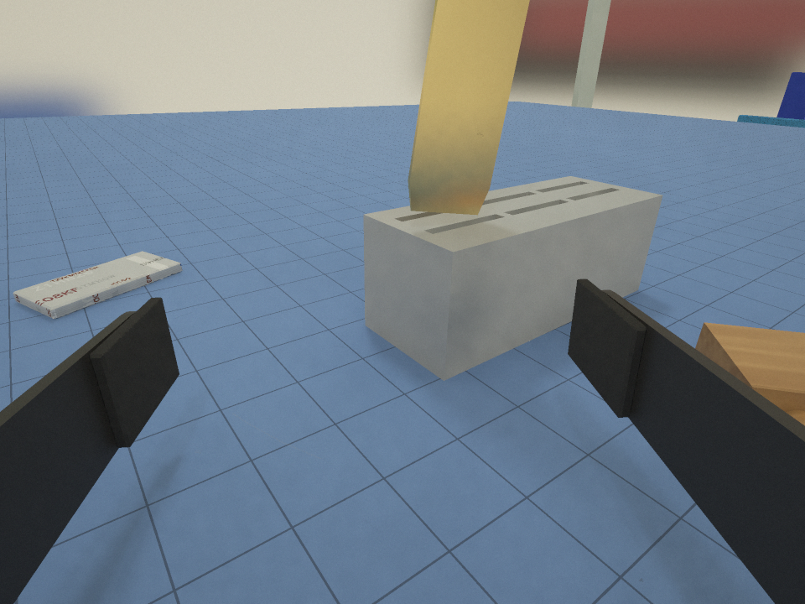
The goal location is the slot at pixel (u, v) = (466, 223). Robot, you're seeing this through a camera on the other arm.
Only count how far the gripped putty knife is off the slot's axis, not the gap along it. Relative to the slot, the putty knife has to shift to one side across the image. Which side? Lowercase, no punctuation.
right
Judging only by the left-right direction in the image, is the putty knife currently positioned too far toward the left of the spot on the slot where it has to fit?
Yes
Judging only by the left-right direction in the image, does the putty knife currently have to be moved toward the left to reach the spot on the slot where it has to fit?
No
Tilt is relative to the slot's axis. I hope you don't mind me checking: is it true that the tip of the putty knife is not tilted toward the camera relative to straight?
No
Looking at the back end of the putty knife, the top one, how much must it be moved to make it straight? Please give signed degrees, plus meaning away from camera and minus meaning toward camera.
-6°
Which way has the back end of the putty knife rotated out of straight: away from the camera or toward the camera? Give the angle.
Away from the camera, 6°
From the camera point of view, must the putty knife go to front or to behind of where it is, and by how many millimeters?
To behind, 3.6 mm
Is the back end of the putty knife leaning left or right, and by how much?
Right, 7°
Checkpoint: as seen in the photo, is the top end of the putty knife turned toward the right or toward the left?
right
